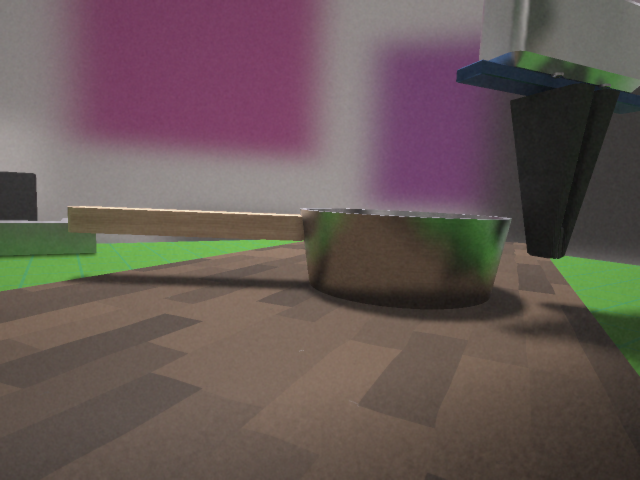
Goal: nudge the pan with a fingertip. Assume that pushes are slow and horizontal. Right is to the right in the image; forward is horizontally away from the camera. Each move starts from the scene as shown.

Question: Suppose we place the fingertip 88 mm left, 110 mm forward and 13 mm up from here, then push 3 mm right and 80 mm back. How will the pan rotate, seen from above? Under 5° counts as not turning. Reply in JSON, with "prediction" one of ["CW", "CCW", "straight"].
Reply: {"prediction": "straight"}

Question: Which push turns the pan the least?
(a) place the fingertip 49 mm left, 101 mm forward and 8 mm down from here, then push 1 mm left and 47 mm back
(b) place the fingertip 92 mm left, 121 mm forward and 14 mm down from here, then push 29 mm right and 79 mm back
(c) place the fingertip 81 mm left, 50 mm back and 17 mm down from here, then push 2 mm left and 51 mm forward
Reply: (c)

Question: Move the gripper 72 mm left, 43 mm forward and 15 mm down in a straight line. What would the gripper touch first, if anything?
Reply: The pan

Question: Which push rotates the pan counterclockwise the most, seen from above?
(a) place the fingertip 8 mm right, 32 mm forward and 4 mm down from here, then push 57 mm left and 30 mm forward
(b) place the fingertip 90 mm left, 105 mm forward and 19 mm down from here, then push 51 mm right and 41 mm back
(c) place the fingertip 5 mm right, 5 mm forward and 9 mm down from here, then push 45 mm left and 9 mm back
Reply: (a)
